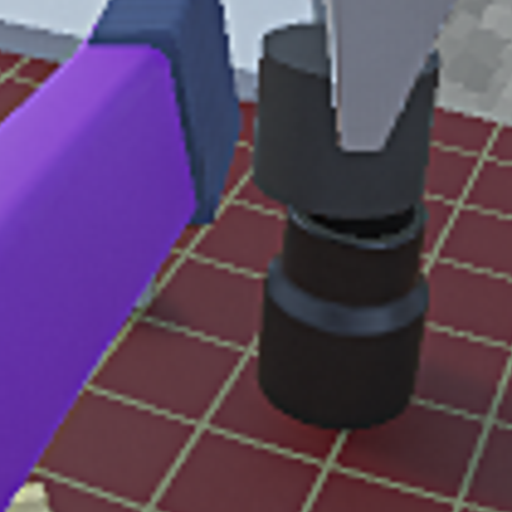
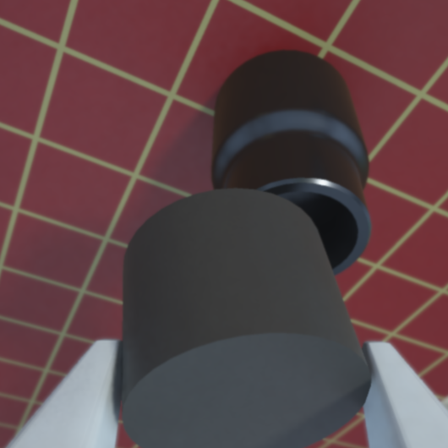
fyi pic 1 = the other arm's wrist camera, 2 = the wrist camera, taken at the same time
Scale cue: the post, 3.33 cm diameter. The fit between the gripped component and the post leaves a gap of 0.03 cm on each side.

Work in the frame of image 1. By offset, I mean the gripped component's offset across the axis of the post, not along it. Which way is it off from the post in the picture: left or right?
Left

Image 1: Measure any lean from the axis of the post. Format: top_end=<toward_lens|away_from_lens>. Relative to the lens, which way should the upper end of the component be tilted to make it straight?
top_end=toward_lens

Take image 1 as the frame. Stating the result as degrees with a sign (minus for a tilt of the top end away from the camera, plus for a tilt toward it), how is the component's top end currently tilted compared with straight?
-8°

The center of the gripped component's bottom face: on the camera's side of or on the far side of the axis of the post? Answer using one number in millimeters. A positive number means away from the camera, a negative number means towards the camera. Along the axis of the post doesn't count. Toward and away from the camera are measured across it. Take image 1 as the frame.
-17.5

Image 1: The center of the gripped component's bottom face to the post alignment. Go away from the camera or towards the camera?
Away

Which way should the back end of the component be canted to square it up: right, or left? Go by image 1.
It should be canted right.

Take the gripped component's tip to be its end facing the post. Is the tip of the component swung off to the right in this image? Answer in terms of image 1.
Yes.
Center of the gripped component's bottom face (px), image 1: (337, 181)
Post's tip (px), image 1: (358, 205)
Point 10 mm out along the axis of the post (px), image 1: (362, 168)
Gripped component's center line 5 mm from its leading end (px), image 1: (339, 160)
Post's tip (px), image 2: (296, 238)
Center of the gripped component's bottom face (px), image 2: (223, 265)
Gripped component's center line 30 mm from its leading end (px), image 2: (248, 407)
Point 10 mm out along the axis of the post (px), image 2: (300, 271)
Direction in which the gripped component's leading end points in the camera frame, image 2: [-0.14, -0.69, 0.71]
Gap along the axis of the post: 16.5 mm
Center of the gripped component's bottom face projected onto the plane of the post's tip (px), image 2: (225, 209)
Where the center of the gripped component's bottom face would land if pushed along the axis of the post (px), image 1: (330, 243)

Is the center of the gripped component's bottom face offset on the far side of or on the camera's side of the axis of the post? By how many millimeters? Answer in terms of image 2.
Camera's side, 9.9 mm

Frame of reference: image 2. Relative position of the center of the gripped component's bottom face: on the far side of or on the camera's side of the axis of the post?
Camera's side
